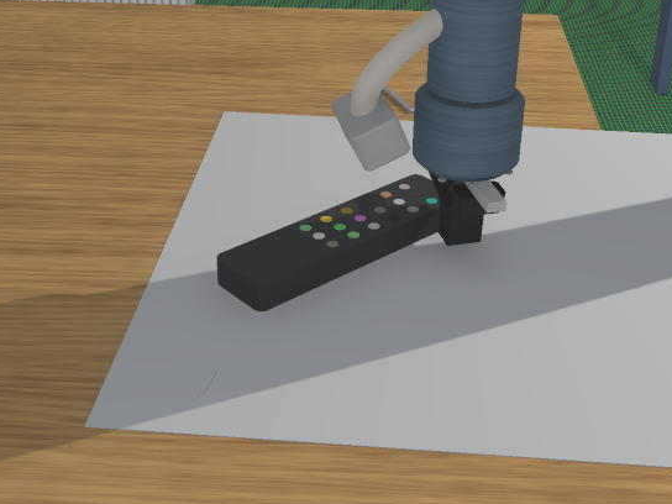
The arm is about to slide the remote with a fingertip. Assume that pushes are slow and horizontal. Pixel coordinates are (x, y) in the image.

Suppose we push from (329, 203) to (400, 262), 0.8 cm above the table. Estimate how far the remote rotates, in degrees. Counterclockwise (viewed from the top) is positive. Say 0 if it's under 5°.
-47
